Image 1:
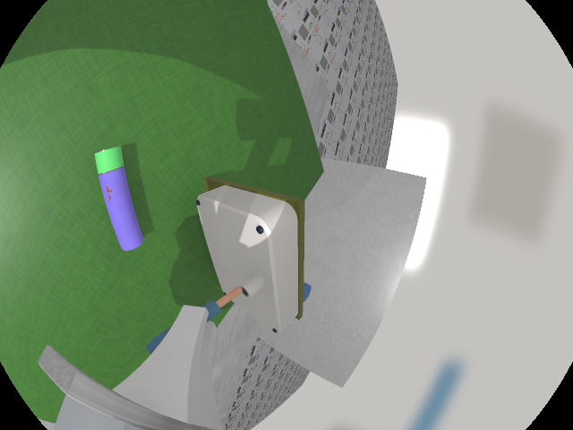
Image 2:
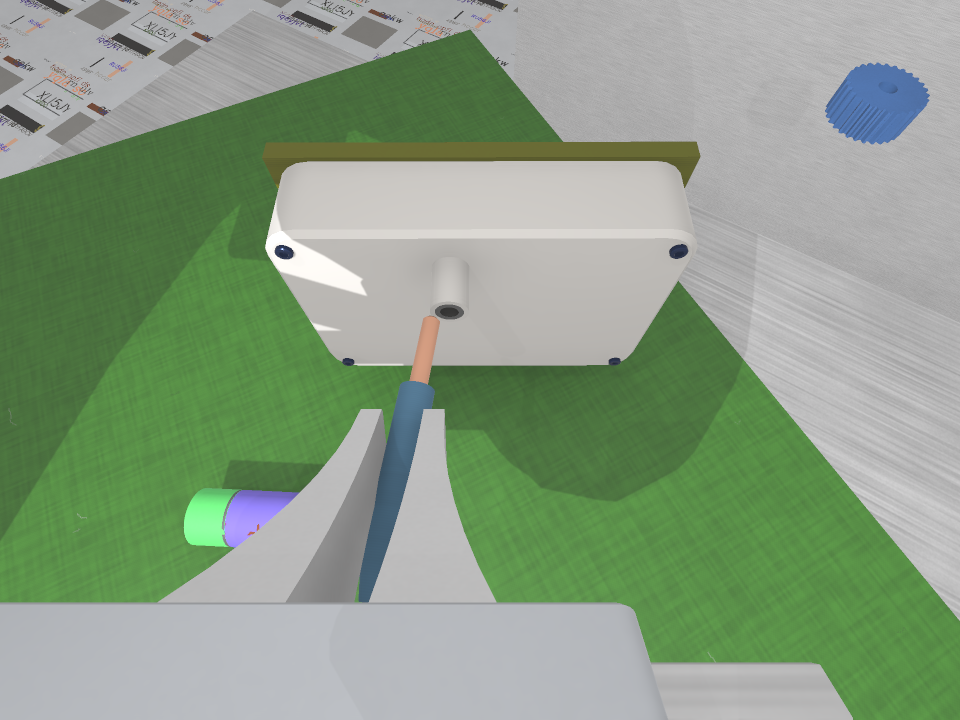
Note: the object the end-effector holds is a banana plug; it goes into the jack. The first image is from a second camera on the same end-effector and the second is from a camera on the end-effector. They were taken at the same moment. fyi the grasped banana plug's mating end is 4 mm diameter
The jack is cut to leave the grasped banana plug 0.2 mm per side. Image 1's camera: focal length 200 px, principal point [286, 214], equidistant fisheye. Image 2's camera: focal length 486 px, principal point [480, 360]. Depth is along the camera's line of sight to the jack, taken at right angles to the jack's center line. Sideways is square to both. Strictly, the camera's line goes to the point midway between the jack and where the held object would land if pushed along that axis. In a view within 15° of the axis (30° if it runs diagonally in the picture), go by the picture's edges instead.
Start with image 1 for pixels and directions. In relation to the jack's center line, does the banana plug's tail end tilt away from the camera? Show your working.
If it were straight, the banana plug would be seen about 69° from end-on
It's seen about 61° from end-on
Its tail end leans 69 - 61 = 8° towards the camera, so its leading end points away from the camera
Final answer: no
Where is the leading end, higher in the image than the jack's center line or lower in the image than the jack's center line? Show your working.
Leading end at [240, 288], jack at [244, 291]
Gap along the axis ≈ 1.7 mm
Pushed straight in, it lands at [242, 287]
Its miss has a component of 4.8 px up in the image
Scale that way ≈ 1.8 px/mm
Offset = 4.8 / 1.8 = 2.7 mm
Final answer: higher
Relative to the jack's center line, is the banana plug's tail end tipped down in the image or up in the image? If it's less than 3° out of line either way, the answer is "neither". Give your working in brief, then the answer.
Leading end at [240, 288]
50 mm back along its center line: [164, 341]
If it were straight, that would be at [166, 343]
The difference has a component of 2.7 px up in the image
At about 2.23 px/mm, that's 2.7 / 2.23 = 1.2 mm
Its tail end leans asin(1.2 / 50) = 1° that way, so its leading end points down in the image
Final answer: neither
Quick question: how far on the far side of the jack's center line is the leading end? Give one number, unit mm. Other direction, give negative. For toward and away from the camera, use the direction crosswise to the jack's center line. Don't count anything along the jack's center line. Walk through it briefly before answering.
Image 1: leading end at [240, 288], jack at [244, 291]
Image 2: leading end at [431, 319], jack at [449, 312]
Let g be the gap along the axis, d the offset away from image 1's camera, and s the offset downward in image 1
s ≈ -2.7 mm
In image 1 it looks 0.5 mm out along the axis: 0.93 g + 0.36 d = 0.5
In image 2 it looks -4.0 mm across the axis (right is positive): 0.83 d + 0.56 s = -4.0
Solving: g = 1.7 mm, d = -3.0 mm
Final answer: -3.0
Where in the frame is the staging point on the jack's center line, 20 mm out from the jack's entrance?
[217, 312]
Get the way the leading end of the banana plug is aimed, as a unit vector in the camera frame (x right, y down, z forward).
[0.56, -0.29, 0.78]
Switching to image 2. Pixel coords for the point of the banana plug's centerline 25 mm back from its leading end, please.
[411, 419]
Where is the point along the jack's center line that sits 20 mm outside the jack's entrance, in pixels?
[446, 392]
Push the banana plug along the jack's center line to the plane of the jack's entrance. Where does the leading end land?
[432, 312]
